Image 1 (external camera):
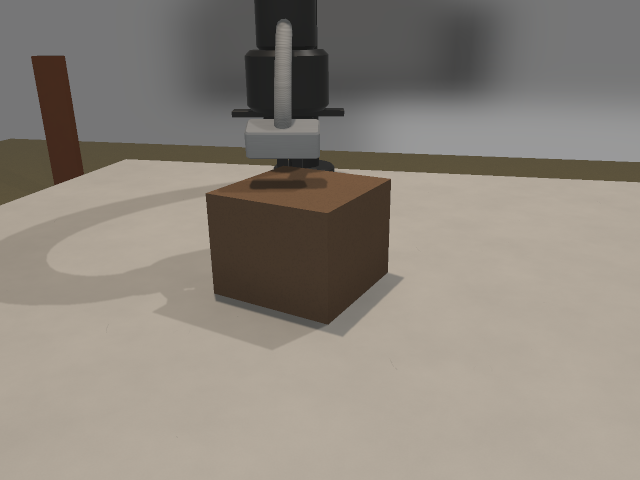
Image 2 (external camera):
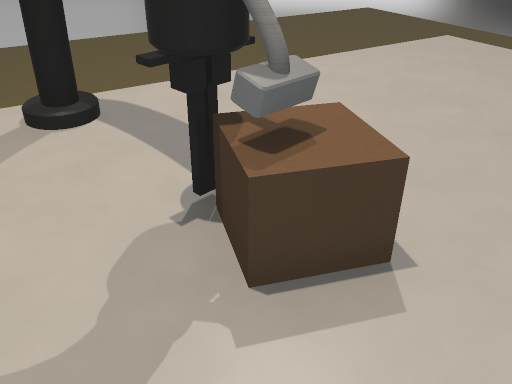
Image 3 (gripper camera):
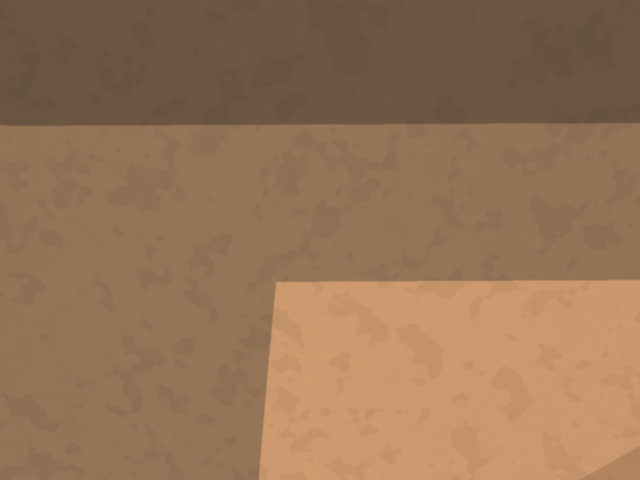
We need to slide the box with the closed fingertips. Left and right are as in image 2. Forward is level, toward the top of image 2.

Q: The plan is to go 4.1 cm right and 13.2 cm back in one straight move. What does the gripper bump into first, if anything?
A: The box
